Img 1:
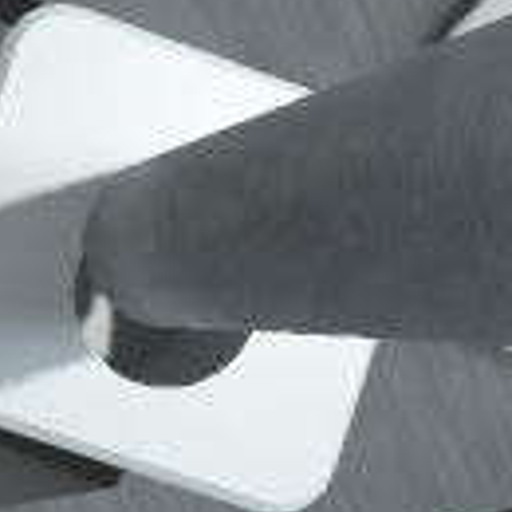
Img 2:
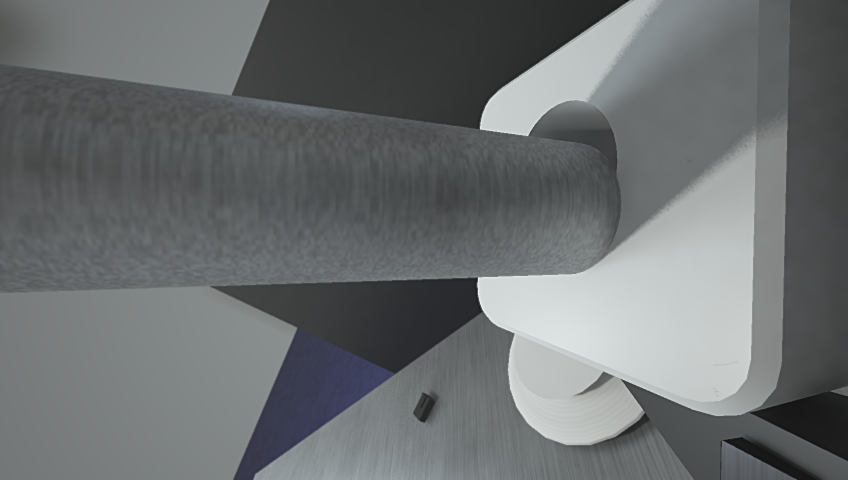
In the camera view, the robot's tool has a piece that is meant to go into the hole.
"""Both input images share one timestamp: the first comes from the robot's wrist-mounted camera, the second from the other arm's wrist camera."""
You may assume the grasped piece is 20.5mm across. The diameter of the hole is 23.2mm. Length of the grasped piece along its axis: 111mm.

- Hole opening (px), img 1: [167, 293]
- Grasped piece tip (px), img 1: [166, 241]
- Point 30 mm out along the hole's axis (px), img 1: [250, 291]
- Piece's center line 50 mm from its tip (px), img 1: [322, 216]
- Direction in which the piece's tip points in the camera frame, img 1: [-0.09, -0.01, 1.00]
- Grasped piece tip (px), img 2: [565, 209]
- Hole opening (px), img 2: [557, 175]
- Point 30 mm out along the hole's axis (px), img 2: [378, 159]
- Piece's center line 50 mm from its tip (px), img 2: [201, 191]
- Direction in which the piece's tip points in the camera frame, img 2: [0.93, 0.01, 0.37]
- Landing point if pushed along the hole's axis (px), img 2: [566, 209]
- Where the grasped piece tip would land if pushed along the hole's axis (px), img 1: [165, 242]
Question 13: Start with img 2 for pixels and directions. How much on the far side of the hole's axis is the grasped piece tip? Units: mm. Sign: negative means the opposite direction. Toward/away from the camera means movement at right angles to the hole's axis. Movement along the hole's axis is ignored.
-3.1
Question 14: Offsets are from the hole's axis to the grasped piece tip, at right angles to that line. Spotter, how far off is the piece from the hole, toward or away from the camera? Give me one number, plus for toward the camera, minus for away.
+3.1 mm
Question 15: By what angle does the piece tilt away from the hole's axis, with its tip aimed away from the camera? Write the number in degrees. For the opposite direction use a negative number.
0.3
